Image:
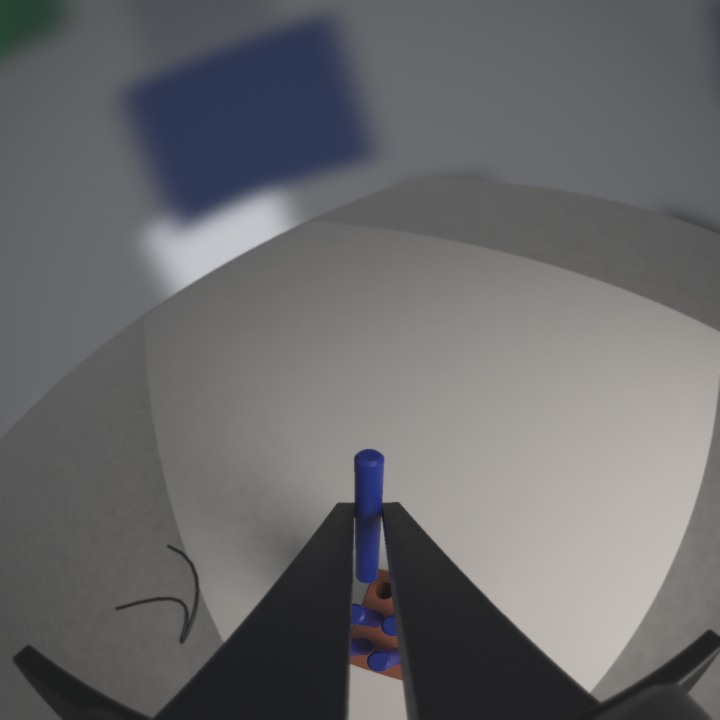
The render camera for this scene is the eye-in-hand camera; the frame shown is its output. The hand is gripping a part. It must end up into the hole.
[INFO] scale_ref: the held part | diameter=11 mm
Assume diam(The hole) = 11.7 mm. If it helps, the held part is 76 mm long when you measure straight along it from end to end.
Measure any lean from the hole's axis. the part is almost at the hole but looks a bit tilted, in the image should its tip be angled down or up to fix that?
its tip should be angled up.
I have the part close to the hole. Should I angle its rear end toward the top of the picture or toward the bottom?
Bottom
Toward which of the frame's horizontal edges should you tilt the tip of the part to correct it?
Toward the top edge
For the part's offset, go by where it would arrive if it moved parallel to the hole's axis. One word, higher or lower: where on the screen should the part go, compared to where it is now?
lower
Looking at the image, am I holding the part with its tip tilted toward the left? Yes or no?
Yes
